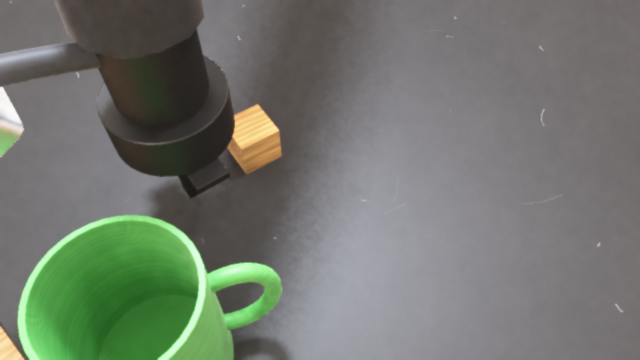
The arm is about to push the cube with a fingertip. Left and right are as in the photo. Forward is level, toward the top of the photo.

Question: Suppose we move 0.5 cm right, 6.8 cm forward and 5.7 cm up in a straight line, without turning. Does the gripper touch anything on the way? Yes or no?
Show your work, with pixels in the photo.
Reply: Path of the gripper's tip: [195, 188] to [200, 64]
Height above the table: 1.5 cm to 7.2 cm
Nothing is in the way.
Answer: No
